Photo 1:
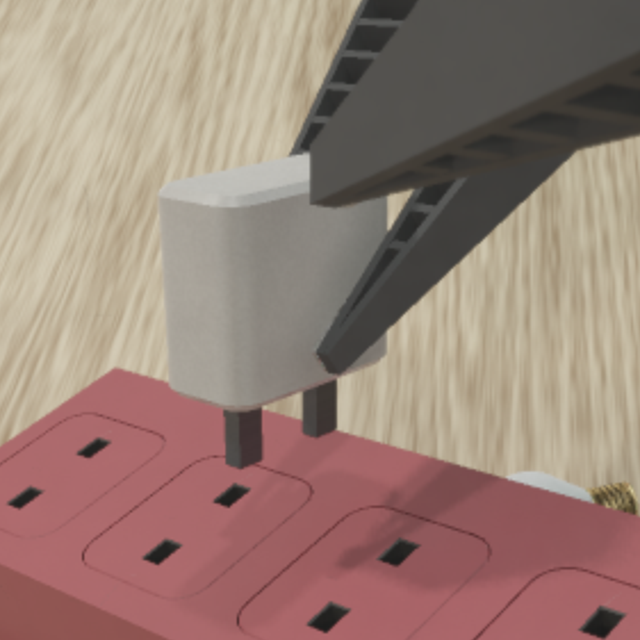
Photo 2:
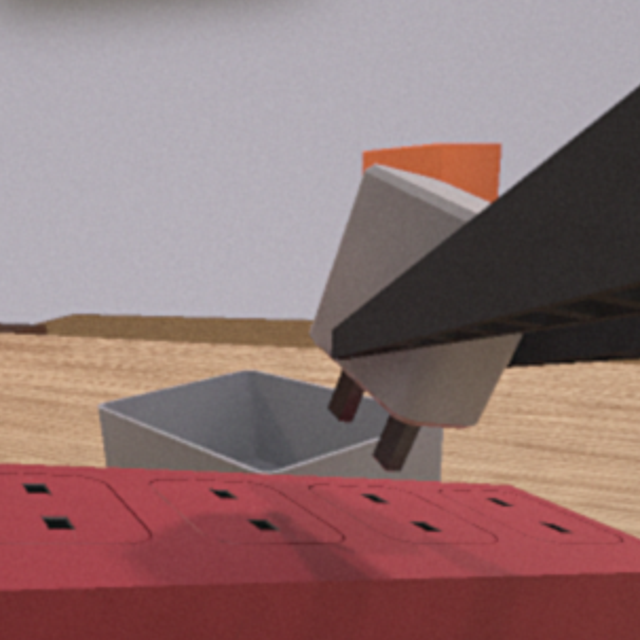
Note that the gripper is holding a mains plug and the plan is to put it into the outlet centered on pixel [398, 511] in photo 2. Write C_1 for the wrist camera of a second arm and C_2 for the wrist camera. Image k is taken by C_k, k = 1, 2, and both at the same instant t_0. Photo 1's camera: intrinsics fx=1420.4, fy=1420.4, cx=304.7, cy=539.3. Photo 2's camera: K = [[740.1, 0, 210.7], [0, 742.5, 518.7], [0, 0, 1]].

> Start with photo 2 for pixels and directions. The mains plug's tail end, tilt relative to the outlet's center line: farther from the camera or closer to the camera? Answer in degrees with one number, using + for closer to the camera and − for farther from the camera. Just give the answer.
+13
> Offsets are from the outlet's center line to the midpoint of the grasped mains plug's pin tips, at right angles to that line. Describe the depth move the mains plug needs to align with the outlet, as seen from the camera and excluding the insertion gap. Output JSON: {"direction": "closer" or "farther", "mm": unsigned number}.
{"direction": "farther", "mm": 21.3}
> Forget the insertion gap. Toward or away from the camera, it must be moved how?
Away from the camera
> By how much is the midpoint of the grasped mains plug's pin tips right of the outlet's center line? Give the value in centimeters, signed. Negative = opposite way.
-1.29
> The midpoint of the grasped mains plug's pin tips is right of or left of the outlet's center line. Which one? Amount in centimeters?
1.29 cm left
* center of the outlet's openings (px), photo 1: (197, 522)
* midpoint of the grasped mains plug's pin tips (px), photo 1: (283, 448)
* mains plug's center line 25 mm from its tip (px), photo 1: (280, 326)
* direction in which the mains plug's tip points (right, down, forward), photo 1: [0.02, 0.91, 0.42]
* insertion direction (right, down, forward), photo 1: [0.20, 0.79, 0.58]
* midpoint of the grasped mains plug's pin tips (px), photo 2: (361, 439)
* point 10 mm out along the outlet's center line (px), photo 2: (407, 475)
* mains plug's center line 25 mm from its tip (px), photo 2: (403, 338)
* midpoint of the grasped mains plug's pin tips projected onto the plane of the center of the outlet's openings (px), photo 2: (342, 522)
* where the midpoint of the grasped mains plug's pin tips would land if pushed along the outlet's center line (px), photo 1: (303, 529)
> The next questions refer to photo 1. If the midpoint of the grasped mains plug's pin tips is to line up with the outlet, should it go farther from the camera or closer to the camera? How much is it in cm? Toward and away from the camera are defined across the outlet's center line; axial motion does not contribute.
1.31 cm farther
